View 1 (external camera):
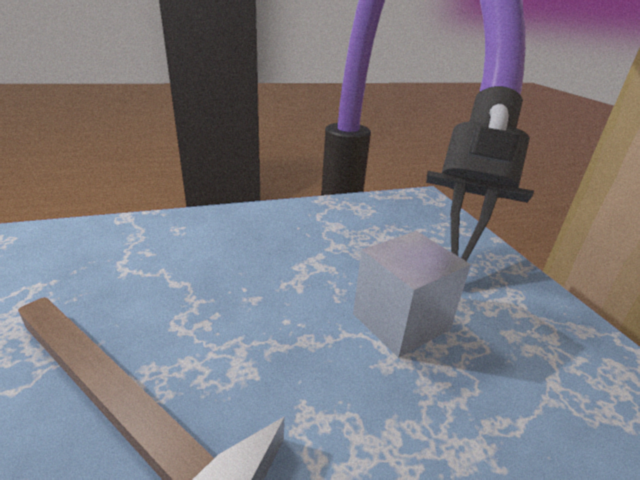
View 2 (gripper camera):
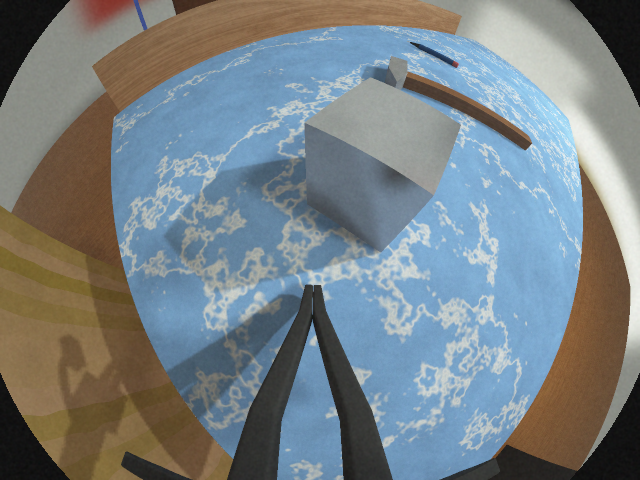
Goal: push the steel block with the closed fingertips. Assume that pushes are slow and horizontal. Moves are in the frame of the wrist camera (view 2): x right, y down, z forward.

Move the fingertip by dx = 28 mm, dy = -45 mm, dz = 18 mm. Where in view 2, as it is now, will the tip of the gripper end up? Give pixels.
(357, 213)

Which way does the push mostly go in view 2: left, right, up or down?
up

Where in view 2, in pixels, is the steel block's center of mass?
(379, 164)

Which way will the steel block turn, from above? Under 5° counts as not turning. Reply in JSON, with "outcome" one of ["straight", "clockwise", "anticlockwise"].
{"outcome": "straight"}

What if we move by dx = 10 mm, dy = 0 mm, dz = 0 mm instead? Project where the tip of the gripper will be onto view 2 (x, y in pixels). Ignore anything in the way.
(330, 291)

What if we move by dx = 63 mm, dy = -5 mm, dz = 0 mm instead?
(418, 279)
